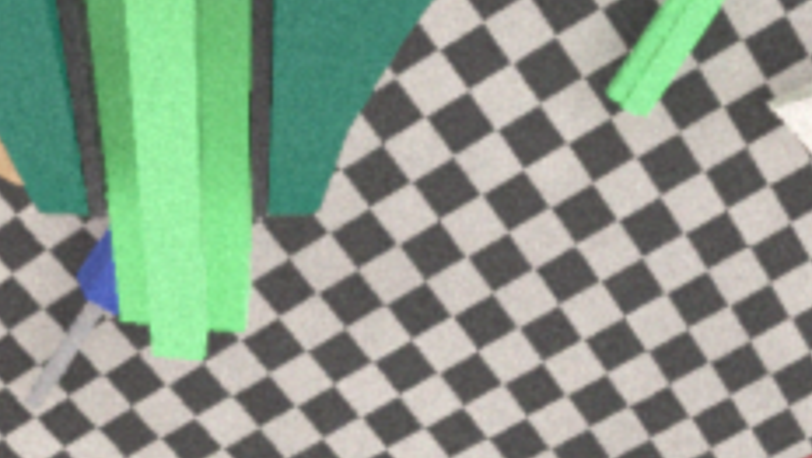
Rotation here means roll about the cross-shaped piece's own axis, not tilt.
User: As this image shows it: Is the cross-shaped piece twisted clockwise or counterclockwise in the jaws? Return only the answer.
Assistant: clockwise
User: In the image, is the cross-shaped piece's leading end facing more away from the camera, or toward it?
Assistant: away
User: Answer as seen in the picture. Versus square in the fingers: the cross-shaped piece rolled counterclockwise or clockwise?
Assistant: clockwise
